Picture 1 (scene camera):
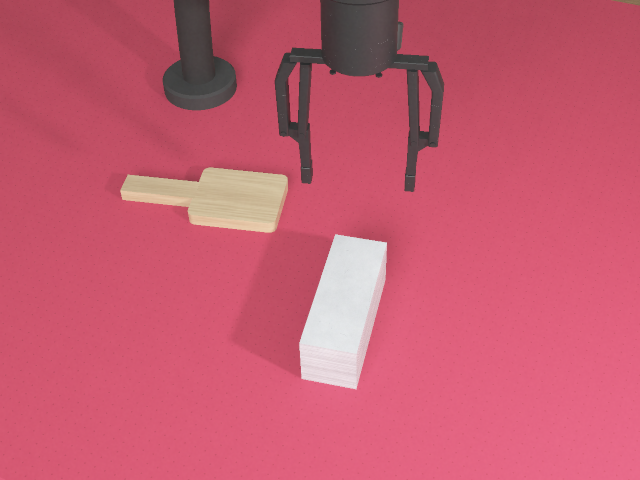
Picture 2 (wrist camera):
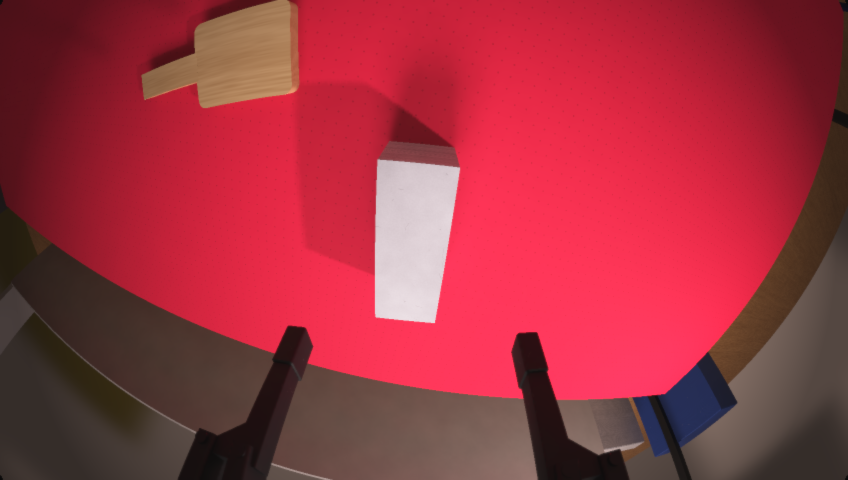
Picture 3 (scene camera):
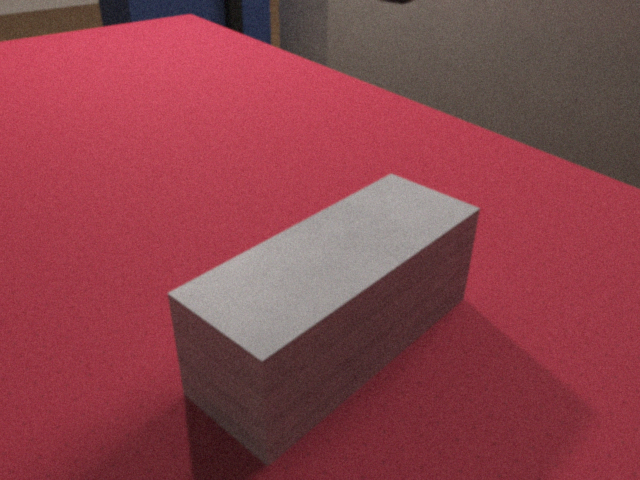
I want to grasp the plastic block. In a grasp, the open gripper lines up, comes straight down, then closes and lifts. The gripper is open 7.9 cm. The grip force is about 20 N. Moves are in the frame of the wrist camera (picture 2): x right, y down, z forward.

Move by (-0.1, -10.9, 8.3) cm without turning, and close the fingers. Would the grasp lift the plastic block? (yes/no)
no
